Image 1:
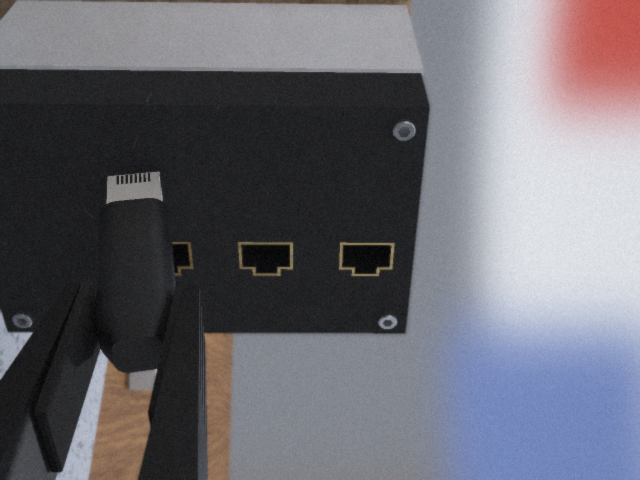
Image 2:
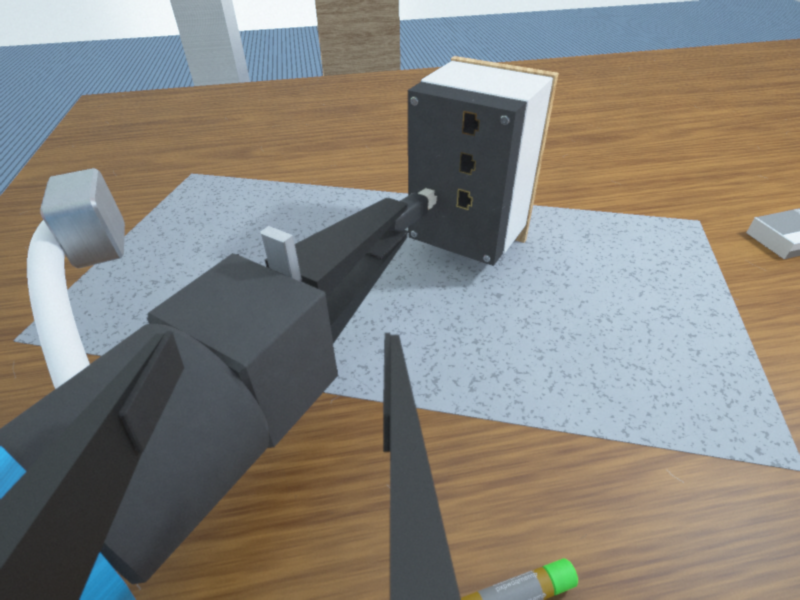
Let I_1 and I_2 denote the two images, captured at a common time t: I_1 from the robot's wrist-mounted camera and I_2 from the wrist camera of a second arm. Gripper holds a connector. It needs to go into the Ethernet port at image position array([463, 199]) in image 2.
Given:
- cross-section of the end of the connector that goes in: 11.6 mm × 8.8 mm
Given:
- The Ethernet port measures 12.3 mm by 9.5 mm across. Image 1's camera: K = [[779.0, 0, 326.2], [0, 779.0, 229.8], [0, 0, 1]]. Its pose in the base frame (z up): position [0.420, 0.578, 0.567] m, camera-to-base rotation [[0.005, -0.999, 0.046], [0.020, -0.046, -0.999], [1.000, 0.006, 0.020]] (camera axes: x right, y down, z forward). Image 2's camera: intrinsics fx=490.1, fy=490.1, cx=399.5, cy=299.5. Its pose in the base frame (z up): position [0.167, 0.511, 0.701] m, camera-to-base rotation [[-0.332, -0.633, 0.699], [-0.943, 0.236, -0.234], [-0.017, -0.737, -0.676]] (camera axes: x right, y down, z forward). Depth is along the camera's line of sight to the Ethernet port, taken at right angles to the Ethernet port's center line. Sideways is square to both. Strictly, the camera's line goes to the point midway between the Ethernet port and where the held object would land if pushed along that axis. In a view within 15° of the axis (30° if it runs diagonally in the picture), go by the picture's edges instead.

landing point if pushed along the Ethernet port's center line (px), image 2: (431, 195)
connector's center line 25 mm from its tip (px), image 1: (136, 252)
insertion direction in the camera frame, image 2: [0.52, -0.58, 0.62]
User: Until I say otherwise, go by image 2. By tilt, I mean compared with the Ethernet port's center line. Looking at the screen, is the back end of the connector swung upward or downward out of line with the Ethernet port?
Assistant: upward
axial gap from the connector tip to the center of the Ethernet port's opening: 3.5 mm
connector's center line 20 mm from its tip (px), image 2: (415, 206)
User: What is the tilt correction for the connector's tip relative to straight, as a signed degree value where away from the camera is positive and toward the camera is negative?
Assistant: -10°
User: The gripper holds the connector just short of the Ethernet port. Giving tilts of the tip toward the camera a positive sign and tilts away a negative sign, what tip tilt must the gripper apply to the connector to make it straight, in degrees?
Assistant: +10°
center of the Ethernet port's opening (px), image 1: (164, 255)
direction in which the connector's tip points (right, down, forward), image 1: [-0.20, -0.61, 0.77]
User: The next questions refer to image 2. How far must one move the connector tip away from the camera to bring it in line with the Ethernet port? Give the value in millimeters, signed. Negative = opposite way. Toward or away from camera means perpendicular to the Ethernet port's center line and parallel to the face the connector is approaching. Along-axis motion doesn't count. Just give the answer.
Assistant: -16.9
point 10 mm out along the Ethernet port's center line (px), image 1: (158, 280)
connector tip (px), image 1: (135, 185)
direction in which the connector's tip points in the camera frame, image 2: [0.49, -0.44, 0.75]
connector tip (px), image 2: (429, 197)
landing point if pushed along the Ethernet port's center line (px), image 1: (137, 177)
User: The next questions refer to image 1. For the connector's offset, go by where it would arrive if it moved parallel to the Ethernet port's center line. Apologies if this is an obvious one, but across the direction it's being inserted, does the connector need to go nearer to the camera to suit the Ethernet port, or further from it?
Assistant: further
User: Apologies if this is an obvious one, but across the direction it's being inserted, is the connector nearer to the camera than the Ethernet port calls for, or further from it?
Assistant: nearer
